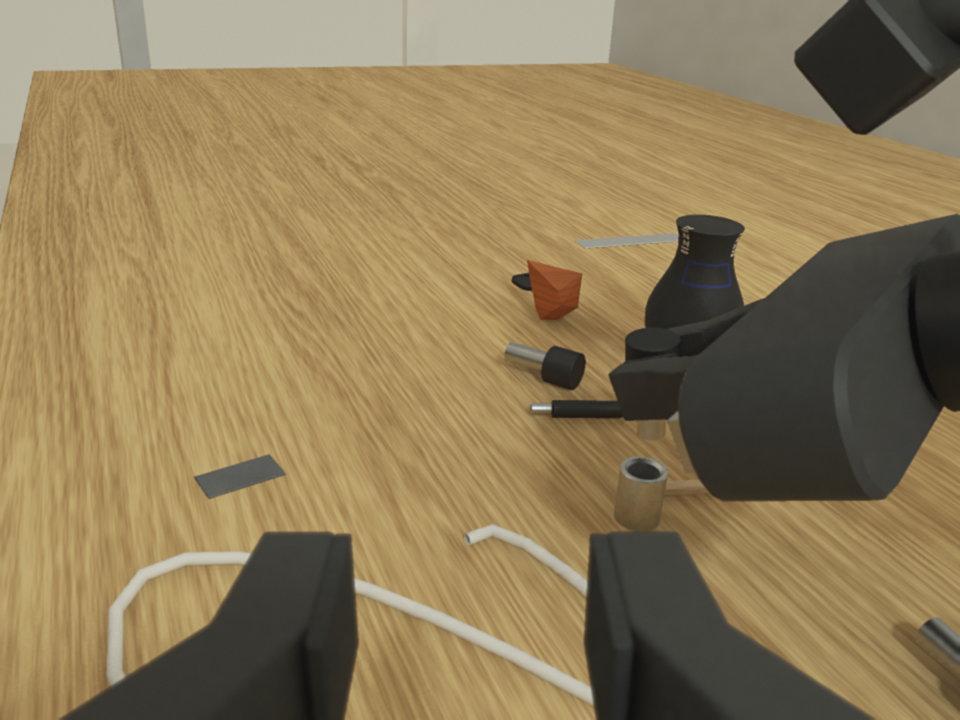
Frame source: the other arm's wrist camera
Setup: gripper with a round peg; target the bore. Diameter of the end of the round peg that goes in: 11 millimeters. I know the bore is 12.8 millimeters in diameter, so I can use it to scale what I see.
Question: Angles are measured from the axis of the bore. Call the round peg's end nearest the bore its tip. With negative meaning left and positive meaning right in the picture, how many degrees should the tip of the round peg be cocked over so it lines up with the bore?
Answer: -7°
